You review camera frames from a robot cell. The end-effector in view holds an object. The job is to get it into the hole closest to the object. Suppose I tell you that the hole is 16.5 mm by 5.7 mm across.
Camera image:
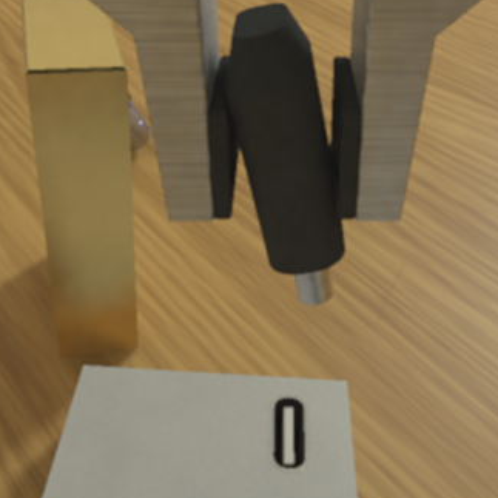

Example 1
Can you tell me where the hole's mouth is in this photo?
(289, 431)

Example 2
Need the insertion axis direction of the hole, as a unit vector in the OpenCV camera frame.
[-0.08, 0.81, 0.57]

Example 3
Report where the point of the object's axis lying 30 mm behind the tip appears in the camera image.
(275, 90)

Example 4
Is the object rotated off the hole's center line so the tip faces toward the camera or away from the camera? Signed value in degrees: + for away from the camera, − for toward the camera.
-1

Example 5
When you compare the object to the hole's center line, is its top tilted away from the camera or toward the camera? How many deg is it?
away, 1 degree

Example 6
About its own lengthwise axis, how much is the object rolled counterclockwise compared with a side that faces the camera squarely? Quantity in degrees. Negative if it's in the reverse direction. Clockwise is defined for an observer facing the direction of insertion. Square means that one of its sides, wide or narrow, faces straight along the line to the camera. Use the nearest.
-5

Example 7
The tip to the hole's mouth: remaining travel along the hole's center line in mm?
36.1 mm

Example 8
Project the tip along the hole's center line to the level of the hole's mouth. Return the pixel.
(294, 432)

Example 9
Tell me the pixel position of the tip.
(315, 274)

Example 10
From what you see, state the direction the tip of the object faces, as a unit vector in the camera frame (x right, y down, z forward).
[0.19, 0.83, 0.53]

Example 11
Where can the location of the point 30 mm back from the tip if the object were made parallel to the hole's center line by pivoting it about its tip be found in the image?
(339, 91)
